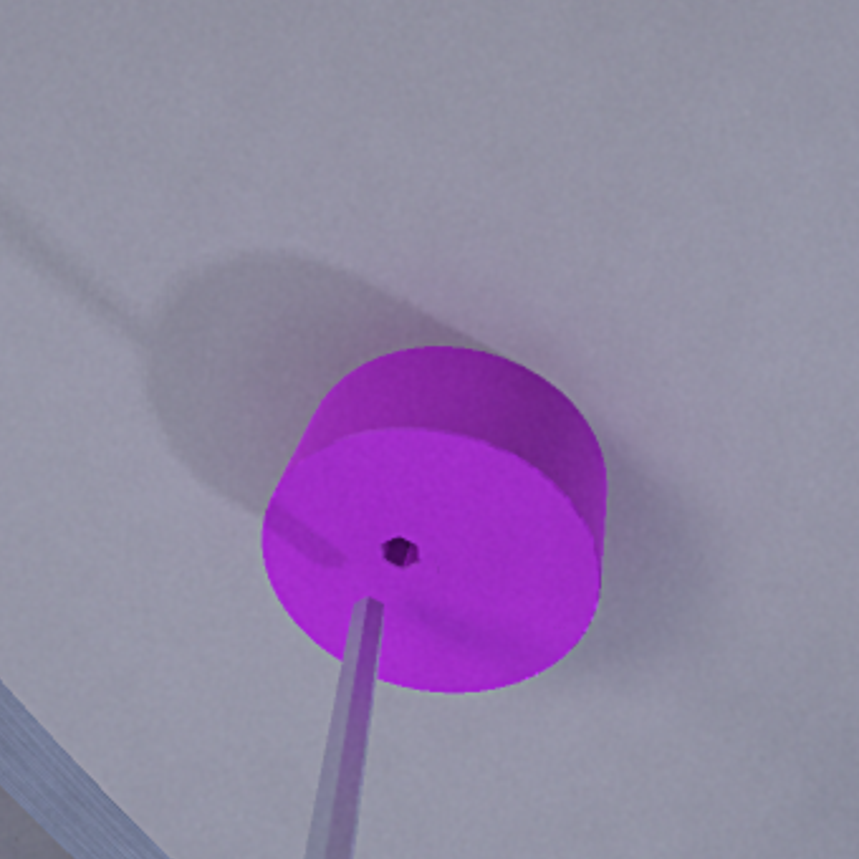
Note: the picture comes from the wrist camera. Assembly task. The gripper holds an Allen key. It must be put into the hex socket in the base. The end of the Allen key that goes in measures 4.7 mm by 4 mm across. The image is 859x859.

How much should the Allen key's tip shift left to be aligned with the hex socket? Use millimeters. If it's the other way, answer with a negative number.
-1.6
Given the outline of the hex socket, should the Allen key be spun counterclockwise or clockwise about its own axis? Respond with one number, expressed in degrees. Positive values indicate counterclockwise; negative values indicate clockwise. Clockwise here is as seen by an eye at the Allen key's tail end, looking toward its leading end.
+2
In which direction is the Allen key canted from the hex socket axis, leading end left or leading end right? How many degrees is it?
4° left
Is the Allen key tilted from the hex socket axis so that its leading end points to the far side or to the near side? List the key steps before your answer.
If it were straight, the Allen key would be seen about 44° from end-on
It's seen about 26° from end-on
Its tail end leans 44 - 26 = 18° to the near side, so its leading end points to the far side
So: far side
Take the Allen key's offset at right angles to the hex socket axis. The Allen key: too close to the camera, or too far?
Too far
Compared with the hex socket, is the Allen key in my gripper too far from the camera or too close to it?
It's too far from the camera.
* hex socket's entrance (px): (400, 553)
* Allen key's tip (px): (369, 610)
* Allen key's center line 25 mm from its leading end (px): (353, 706)
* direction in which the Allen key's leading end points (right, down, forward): [0.00, -0.23, 0.97]
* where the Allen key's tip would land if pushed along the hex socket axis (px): (378, 583)
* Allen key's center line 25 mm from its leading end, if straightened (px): (322, 750)
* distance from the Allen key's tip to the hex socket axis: 6.7 mm
